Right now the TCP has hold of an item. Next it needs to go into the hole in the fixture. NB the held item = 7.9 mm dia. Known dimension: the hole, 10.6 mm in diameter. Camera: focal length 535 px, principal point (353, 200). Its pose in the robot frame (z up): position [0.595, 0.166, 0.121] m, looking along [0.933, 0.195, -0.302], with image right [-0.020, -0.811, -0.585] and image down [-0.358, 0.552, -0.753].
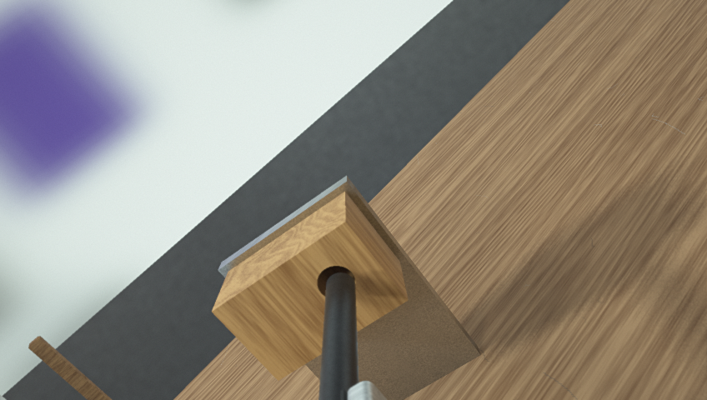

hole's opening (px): (336, 282)
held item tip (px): (340, 285)
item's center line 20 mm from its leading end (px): (340, 329)
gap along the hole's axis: 2.3 mm
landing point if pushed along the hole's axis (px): (340, 281)

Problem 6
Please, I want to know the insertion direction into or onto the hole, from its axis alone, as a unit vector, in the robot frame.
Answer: [1.00, 0.00, 0.00]

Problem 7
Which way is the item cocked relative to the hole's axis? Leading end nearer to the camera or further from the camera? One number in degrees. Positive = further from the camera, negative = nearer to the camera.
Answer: 0

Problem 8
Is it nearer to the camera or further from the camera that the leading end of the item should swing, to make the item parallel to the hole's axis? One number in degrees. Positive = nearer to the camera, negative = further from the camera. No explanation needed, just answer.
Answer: 0

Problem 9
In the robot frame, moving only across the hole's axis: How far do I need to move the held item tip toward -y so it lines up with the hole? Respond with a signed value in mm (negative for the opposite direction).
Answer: -1.3

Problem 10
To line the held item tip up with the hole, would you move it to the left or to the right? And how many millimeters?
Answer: 1.2 mm left

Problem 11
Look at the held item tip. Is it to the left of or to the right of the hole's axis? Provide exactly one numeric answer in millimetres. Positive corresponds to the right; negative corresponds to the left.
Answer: +1.2

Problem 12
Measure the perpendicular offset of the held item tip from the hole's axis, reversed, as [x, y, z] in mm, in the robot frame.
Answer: [0.0, 1.3, 0.3]

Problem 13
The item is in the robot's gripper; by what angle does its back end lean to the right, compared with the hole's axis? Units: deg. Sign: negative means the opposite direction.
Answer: 0

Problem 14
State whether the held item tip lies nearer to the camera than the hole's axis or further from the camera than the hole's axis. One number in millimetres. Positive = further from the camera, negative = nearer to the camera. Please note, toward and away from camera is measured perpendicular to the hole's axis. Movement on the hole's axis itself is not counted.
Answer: -0.5

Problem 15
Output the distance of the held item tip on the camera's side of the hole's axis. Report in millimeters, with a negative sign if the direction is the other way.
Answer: +0.5
